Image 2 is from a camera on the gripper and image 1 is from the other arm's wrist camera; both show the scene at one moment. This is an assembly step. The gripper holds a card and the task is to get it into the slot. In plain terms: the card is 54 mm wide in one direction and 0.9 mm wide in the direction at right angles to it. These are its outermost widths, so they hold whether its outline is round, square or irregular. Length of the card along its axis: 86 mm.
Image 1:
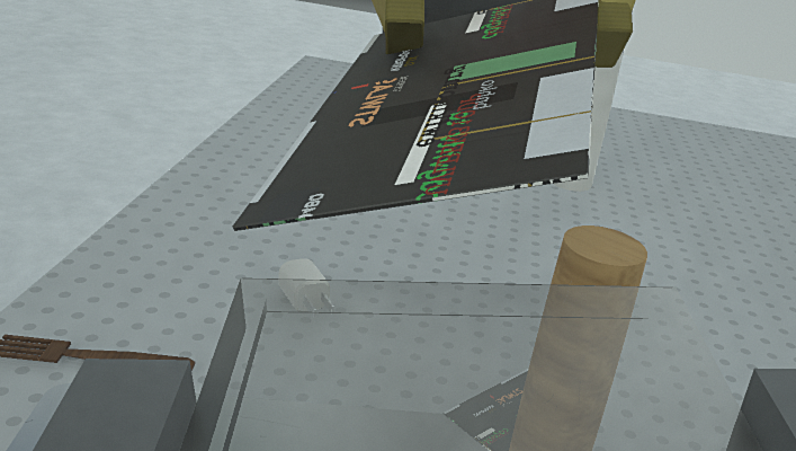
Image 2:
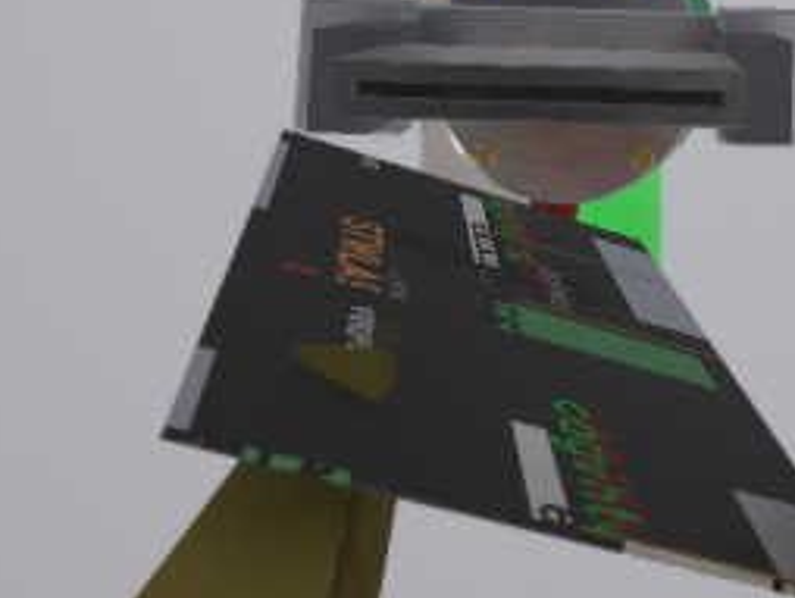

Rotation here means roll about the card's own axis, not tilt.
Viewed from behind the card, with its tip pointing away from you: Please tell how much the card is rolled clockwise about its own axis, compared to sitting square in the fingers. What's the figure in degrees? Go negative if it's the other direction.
19
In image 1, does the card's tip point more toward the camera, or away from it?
Toward
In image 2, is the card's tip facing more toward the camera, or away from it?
Away
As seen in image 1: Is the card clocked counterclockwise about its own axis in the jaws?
Yes
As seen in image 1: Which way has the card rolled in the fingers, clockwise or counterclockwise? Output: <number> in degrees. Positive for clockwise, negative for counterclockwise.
-19
